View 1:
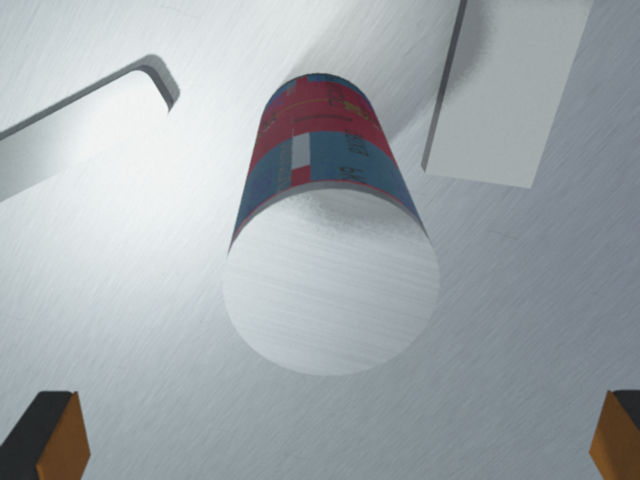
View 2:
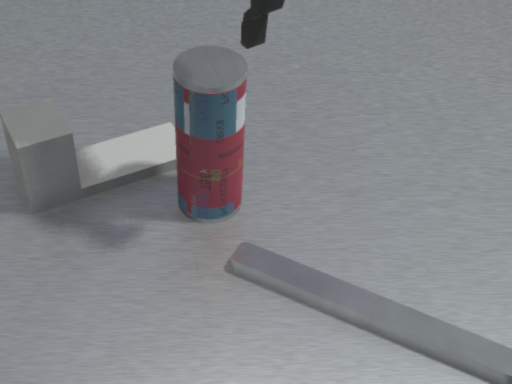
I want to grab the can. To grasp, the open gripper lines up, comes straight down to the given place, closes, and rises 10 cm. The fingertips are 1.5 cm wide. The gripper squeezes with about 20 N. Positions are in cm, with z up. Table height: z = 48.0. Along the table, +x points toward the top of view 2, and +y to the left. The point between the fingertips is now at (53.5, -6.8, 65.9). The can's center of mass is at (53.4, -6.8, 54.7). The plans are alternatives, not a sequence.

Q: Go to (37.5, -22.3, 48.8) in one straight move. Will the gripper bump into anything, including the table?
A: Yes

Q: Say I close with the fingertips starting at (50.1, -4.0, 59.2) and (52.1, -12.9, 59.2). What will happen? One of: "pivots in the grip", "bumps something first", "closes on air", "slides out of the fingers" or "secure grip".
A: slides out of the fingers

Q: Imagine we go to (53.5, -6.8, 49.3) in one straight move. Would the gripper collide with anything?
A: Yes

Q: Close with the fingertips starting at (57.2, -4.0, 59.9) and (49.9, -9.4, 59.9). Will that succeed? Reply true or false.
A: true

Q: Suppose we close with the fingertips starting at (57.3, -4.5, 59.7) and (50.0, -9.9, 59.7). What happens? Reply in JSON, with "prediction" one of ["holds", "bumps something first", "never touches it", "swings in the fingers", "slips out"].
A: {"prediction": "holds"}

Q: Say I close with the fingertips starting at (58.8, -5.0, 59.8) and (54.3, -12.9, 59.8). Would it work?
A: No.
